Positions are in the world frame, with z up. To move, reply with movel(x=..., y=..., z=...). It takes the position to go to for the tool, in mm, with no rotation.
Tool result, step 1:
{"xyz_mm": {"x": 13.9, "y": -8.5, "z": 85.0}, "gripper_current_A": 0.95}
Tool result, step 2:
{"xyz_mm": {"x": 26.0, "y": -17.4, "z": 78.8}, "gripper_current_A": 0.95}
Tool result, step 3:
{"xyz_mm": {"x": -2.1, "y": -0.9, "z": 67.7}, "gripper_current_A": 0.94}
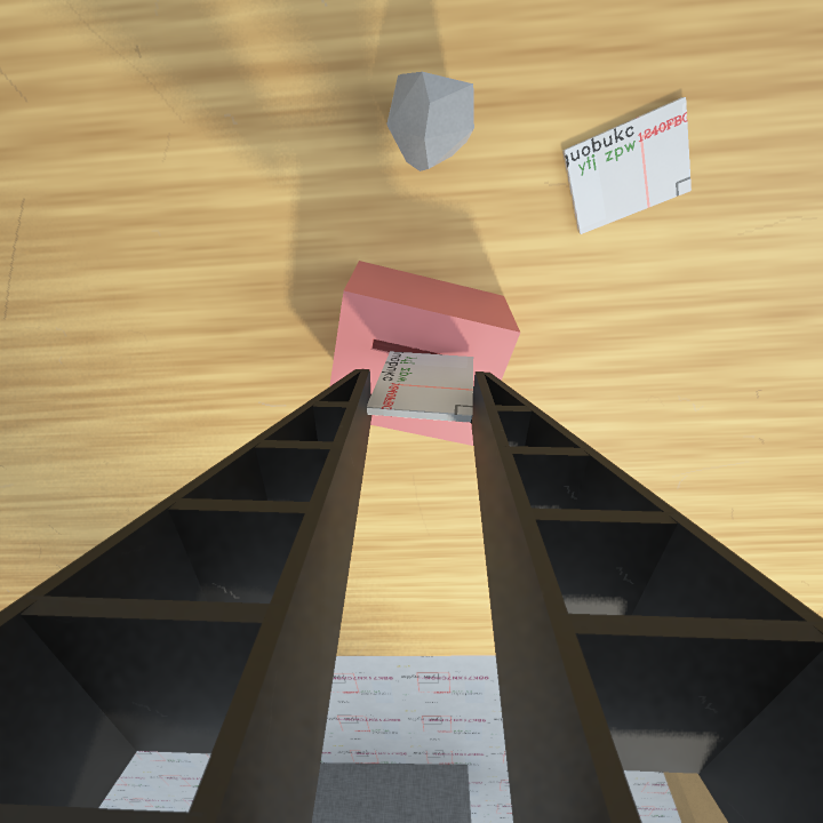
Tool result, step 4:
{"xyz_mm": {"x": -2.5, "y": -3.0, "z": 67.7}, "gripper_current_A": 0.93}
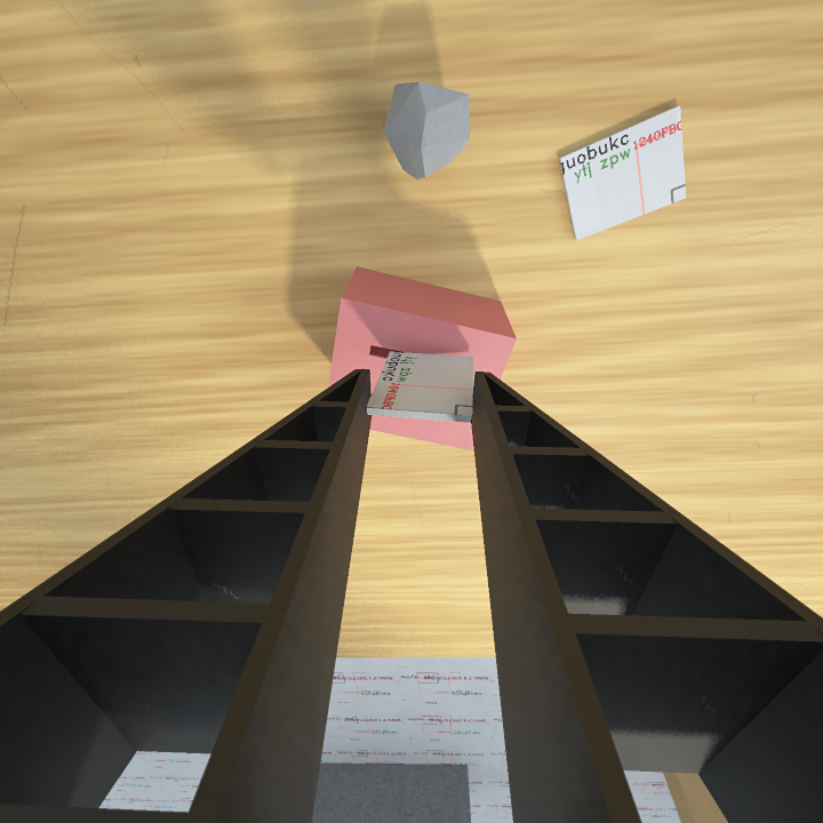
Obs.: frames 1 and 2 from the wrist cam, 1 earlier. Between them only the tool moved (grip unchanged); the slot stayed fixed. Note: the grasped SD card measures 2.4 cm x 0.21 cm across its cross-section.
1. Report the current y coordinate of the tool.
-3.0 mm

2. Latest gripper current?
0.93 A

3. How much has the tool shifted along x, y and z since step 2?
{"x": -28.5, "y": 14.4, "z": -11.1}

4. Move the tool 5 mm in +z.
movel(x=-2.5, y=-3.0, z=72.7)
